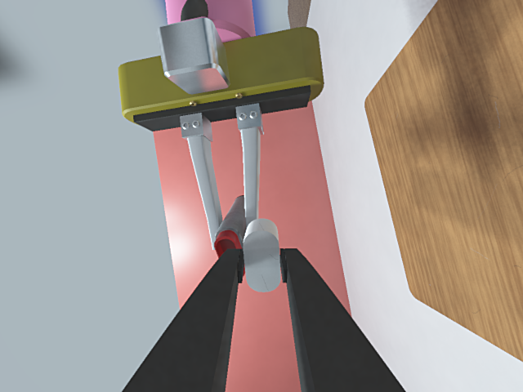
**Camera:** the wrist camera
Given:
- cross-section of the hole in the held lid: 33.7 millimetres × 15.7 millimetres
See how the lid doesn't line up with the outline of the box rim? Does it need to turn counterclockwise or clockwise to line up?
counterclockwise

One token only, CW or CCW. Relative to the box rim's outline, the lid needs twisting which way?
CCW

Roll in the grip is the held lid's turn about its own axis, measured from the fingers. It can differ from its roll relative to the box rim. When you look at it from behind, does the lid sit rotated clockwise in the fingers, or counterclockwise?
counterclockwise

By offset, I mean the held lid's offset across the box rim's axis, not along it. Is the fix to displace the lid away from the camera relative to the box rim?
Yes

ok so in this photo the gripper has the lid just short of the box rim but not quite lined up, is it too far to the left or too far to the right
too far to the right

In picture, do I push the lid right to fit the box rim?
No

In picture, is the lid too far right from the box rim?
Yes
